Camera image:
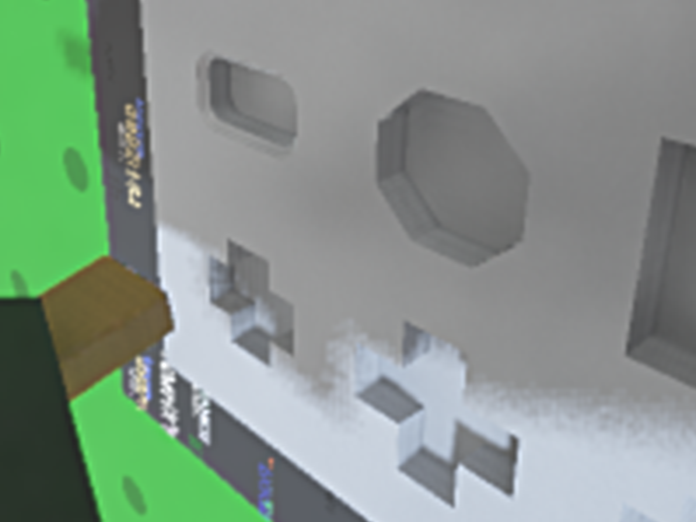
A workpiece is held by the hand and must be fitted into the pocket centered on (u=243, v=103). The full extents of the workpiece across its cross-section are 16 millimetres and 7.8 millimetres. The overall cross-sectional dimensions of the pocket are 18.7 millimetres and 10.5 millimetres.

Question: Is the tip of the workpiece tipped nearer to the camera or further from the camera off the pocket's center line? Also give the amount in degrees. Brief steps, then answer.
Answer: Tip at [140, 289]
10 mm back along its center line: [87, 324]
If it were straight, that would be at [84, 315]
The difference has a component of 2.3 px further from the camera
At about 2.9 px/mm, that's 2.3 / 2.9 = 0.8 mm
Its rear end leans asin(0.8 / 10) = 5° that way, so its tip points nearer to the camera
Answer: nearer, 5°
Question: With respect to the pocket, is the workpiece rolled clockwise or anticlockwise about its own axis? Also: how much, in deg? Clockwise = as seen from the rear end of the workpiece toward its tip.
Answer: anticlockwise, 2°
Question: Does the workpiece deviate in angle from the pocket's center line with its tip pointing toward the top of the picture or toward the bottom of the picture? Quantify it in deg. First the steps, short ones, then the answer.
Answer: Tip at [140, 289]
10 mm back along its center line: [87, 324]
If it were straight, that would be at [84, 315]
The difference has a component of 10.1 px toward the bottom of the picture
At about 7.08 px/mm, that's 10.1 / 7.08 = 1.4 mm
Its rear end leans asin(1.4 / 10) = 8° that way, so its tip points toward the top of the picture
Answer: up, 8°
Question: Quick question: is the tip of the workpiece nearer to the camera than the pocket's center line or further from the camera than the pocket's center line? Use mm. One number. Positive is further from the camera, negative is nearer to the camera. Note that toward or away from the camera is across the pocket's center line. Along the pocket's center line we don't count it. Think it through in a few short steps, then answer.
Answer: Tip at [140, 289], pocket at [243, 103]
Gap along the axis ≈ 19.6 mm
Pushed straight in, it lands at [240, 243]
Its miss has a component of 57.9 px further from the camera
Scale that way ≈ 3.93 px/mm
Offset = 57.9 / 3.93 = 14.7 mm
Answer: 14.7
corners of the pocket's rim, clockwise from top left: [201, 56], [289, 85], [289, 155], [203, 119]
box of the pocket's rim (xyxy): [201, 56, 289, 155]
